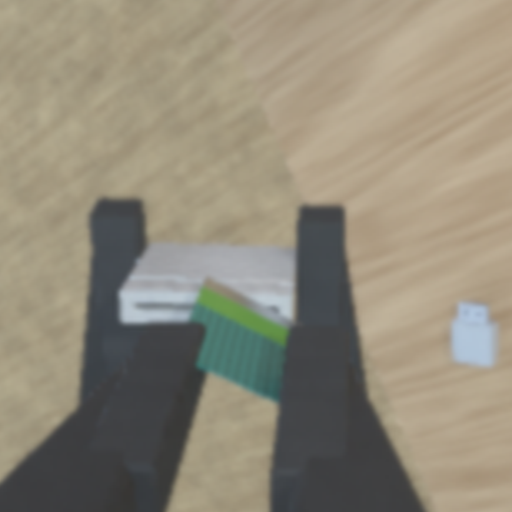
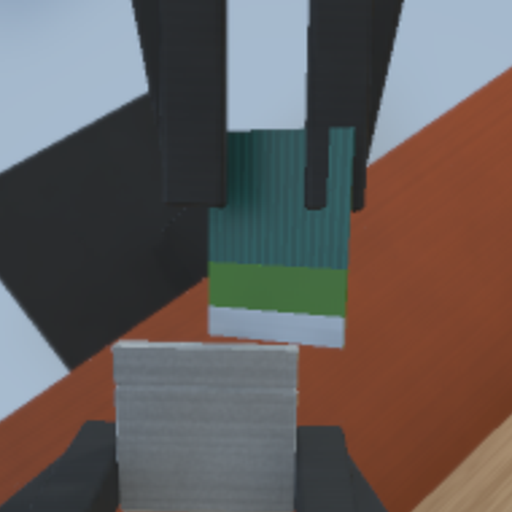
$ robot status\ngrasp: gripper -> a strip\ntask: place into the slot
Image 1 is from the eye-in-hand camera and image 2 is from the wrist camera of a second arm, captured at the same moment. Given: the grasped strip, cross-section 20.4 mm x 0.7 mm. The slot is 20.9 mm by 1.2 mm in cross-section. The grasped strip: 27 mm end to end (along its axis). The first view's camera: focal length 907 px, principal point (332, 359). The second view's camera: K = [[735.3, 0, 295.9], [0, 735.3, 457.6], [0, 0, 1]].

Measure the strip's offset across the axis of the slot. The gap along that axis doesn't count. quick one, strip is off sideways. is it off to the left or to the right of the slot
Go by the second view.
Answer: to the right
